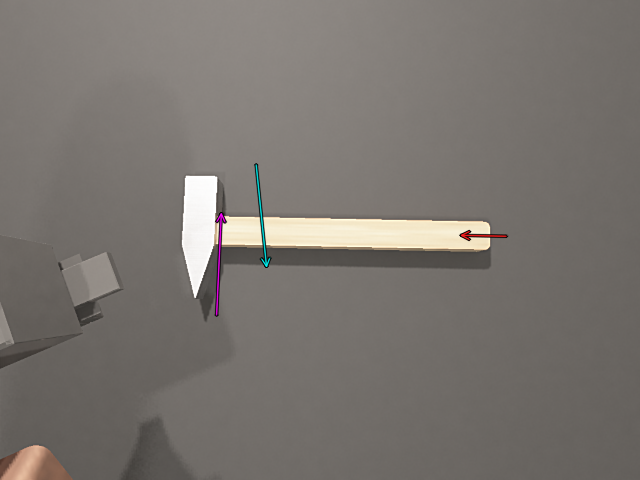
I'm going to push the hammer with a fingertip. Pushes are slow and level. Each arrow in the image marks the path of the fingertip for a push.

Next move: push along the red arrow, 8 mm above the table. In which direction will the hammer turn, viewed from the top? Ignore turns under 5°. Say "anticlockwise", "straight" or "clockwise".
straight
